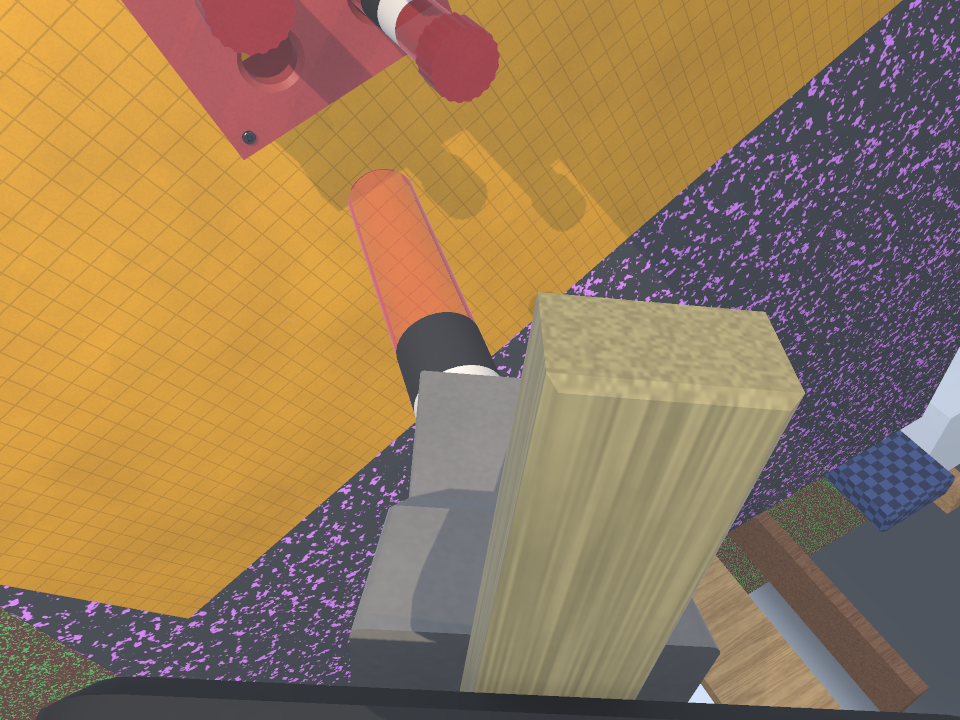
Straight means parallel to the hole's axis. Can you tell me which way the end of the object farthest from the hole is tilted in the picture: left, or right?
Left
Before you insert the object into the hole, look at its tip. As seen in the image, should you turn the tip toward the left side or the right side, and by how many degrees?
The left side, 10.4 degrees
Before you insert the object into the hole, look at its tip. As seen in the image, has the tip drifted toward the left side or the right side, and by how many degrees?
The right side, 10.4 degrees
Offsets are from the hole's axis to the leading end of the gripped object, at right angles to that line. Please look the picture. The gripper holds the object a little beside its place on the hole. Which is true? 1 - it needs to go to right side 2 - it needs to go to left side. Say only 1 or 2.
2
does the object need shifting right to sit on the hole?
no
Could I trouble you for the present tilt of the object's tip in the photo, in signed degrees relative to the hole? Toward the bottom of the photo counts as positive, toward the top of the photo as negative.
+2.4°
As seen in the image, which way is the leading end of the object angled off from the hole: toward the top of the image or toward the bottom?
bottom
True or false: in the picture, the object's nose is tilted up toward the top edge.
False
